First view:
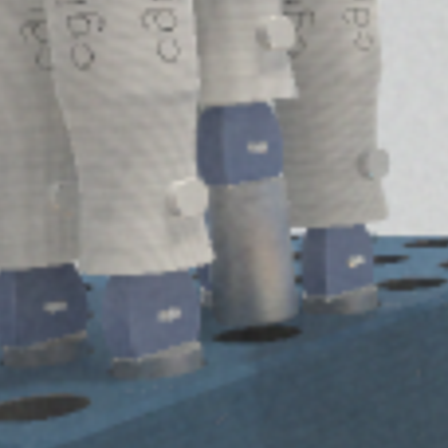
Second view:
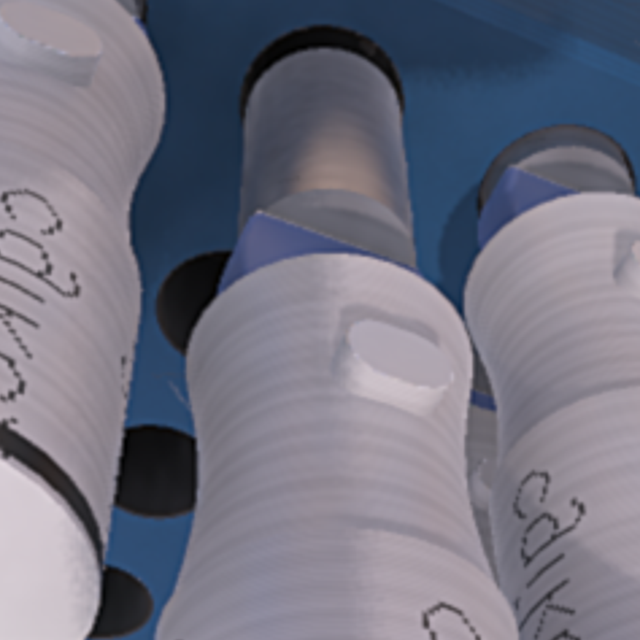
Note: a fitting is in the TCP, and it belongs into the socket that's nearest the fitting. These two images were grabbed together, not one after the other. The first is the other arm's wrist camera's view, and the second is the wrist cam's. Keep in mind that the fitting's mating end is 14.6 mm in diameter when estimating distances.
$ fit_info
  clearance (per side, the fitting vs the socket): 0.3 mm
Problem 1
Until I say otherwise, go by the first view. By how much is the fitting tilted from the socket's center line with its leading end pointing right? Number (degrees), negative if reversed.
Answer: 0
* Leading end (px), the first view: [256, 317]
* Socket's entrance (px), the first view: [257, 334]
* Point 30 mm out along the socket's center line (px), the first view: [242, 164]
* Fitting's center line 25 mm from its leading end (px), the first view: [243, 175]
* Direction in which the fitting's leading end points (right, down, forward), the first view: [0.07, 0.97, 0.22]
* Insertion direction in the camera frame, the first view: [0.06, 0.97, 0.22]
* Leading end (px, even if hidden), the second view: [322, 120]
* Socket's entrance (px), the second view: [321, 106]
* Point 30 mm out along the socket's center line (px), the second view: [325, 289]
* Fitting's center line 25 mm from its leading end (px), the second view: [326, 275]
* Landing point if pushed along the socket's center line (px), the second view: [322, 104]
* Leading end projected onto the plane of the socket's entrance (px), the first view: [258, 334]
